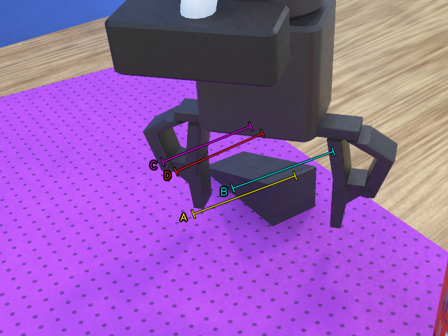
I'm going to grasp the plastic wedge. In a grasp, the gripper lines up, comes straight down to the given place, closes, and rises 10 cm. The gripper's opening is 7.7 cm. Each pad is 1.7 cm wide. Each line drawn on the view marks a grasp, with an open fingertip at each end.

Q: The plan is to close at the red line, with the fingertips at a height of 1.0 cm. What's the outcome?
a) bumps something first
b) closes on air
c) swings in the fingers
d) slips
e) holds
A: b
